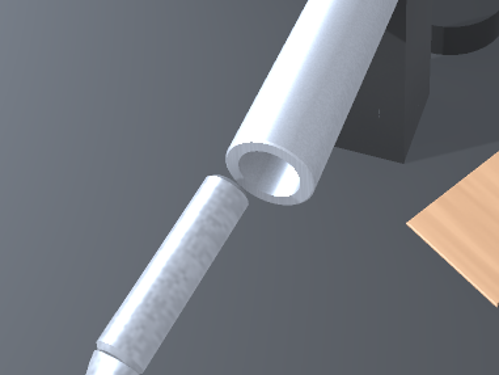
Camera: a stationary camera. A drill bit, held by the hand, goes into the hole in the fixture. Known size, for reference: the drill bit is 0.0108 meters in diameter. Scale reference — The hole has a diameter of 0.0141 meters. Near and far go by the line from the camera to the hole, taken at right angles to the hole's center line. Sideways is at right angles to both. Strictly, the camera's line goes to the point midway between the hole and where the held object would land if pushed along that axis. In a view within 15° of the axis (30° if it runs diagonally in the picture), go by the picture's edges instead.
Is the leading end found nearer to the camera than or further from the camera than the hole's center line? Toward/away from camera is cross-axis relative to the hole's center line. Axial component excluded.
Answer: Further

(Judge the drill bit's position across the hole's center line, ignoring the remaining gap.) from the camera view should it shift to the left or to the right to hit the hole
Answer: to the right

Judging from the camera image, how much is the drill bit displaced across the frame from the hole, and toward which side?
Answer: 6.3 mm toward the left

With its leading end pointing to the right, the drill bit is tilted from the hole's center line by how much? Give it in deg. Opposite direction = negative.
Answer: 6

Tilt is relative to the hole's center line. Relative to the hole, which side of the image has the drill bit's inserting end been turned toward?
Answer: Right

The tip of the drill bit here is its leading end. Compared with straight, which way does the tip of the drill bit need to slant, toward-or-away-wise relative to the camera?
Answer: Away from the camera
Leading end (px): [229, 187]
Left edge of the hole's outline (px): [239, 159]
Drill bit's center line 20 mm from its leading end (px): [177, 268]
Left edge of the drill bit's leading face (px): [212, 176]
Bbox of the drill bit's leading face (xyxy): [212, 174, 246, 200]
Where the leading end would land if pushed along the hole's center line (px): [235, 176]
